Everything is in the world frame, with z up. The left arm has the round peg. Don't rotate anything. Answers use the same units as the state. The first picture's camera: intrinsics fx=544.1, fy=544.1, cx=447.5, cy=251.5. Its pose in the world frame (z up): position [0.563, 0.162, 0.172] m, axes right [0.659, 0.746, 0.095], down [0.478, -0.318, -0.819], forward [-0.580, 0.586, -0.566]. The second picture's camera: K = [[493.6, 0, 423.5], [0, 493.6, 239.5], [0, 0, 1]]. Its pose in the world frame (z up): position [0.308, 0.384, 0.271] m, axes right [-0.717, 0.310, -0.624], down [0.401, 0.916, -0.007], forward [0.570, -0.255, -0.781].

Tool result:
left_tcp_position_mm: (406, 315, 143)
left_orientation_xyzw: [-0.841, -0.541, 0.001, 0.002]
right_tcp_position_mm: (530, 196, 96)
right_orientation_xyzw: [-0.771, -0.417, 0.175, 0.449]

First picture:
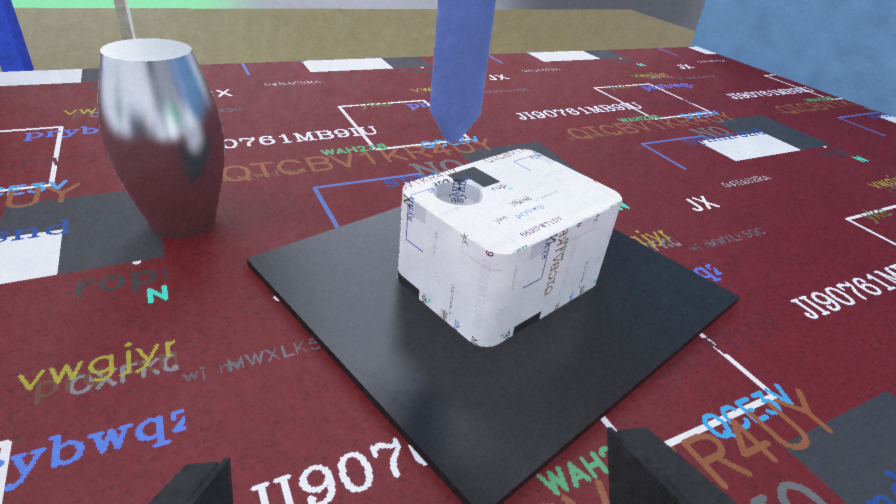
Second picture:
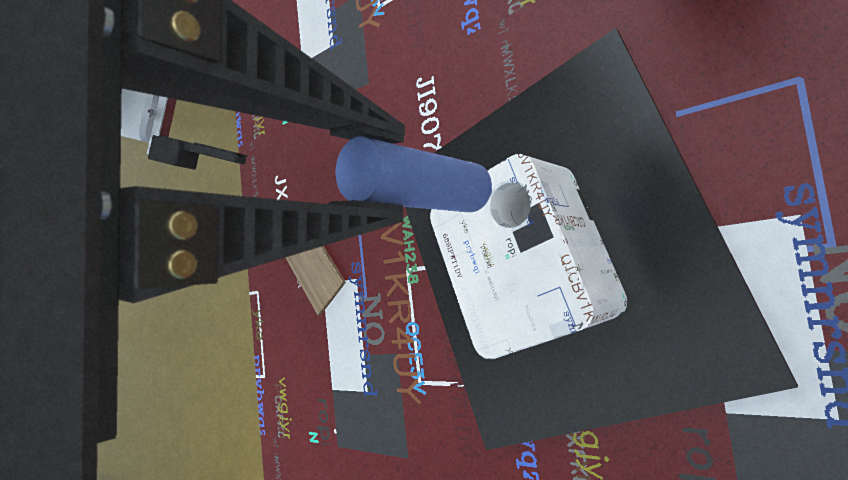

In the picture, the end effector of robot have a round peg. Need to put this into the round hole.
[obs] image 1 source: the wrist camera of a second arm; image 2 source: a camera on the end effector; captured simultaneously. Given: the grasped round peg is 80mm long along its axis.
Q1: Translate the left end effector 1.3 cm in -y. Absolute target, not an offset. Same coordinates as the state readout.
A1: (406, 302, 143)
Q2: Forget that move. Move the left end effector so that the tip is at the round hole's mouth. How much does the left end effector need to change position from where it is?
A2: (4, 4, -24)
